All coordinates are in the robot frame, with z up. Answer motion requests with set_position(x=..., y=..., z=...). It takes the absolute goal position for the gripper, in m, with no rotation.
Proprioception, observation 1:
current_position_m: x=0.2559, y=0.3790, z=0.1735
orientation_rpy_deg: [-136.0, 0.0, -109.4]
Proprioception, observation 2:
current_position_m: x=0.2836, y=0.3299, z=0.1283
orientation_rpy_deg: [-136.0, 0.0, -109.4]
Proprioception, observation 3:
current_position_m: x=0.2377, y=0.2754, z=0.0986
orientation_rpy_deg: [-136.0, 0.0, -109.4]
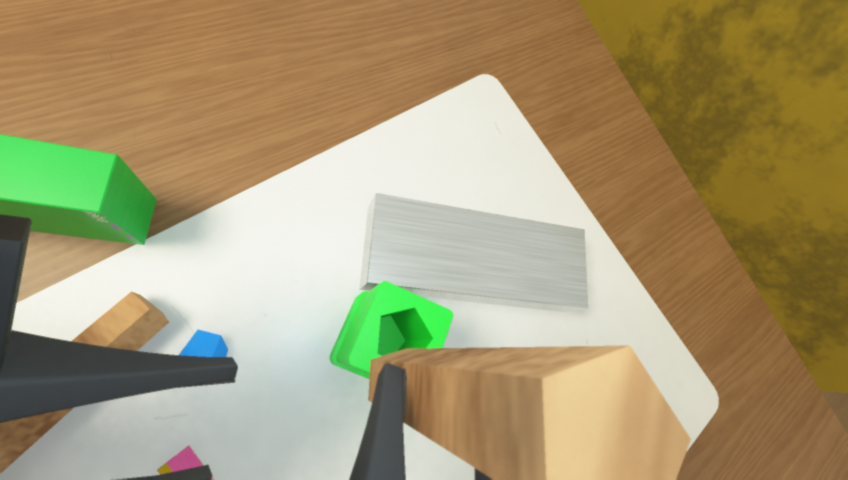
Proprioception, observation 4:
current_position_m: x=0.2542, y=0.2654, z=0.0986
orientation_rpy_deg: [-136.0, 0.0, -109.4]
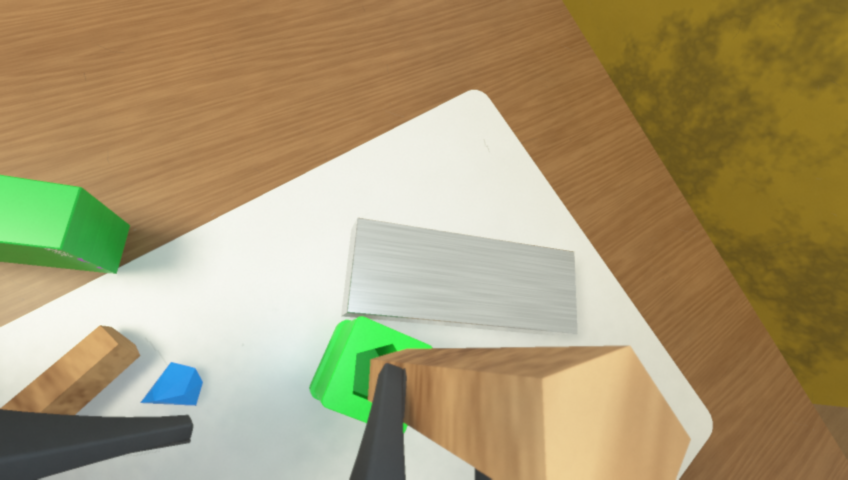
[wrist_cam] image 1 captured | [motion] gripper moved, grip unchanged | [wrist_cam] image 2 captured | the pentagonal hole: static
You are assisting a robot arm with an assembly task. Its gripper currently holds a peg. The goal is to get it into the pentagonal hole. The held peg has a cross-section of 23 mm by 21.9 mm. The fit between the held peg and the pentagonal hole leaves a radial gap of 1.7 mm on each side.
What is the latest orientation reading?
[-136.0, 0.0, -109.4]

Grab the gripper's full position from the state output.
x=0.2542, y=0.2654, z=0.0986

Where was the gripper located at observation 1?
x=0.2559, y=0.3790, z=0.1735

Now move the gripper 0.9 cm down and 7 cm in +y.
set_position(x=0.2542, y=0.3354, z=0.0896)
